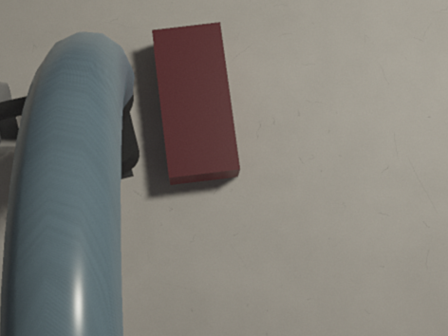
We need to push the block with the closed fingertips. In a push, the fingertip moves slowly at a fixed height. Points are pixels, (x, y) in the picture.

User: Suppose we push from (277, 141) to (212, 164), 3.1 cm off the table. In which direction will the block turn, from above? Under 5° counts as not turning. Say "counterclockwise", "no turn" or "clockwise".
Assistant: clockwise
